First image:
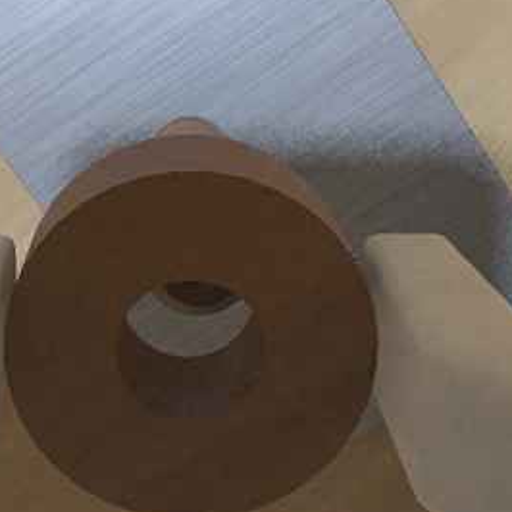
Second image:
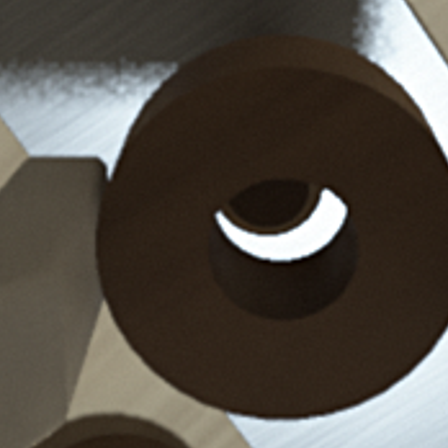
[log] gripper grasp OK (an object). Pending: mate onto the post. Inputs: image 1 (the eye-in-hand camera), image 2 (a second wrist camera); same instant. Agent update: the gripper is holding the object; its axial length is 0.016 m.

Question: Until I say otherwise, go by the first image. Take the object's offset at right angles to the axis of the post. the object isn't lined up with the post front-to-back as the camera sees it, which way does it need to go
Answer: forward, toward the camera

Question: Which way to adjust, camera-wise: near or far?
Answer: Near.
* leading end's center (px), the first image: (187, 295)
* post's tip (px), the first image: (199, 267)
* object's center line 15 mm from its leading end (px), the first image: (190, 348)
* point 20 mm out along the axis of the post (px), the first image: (204, 333)
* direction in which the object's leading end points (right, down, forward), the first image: [0.00, -0.24, 0.97]
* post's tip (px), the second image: (267, 188)
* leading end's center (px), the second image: (280, 196)
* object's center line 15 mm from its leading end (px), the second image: (283, 247)
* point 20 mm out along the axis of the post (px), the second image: (268, 254)
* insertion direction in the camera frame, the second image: [0.00, -0.23, 0.97]
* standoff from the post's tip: 6.1 mm
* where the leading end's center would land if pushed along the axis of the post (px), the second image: (279, 179)
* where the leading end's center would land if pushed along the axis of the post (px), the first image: (187, 276)
